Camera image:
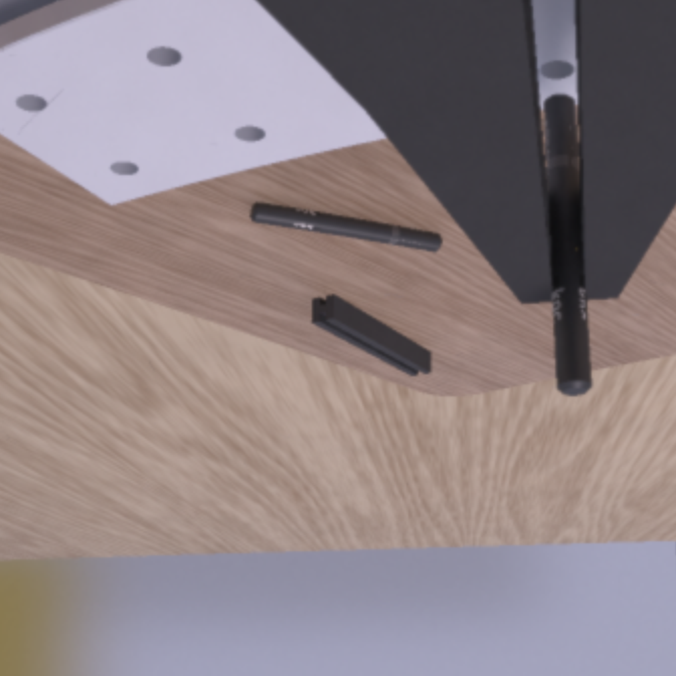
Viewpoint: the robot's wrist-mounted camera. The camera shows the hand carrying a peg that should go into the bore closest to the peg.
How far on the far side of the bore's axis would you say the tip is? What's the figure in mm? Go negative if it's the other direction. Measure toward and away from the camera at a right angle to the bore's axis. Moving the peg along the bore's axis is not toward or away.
-1
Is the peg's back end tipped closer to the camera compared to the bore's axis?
Yes
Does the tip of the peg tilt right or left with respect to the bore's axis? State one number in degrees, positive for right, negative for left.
-0.9
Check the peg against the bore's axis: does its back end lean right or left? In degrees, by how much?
Right, 0.9 deg
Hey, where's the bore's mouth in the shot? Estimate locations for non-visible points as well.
[557, 70]
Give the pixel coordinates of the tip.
[559, 99]
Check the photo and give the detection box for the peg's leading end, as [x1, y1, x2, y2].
[548, 93, 570, 105]
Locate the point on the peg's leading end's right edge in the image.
[570, 98]
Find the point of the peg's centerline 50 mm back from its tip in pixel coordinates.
[574, 388]
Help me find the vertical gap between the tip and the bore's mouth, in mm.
6 mm
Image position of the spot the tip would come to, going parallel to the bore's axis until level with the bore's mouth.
[558, 67]
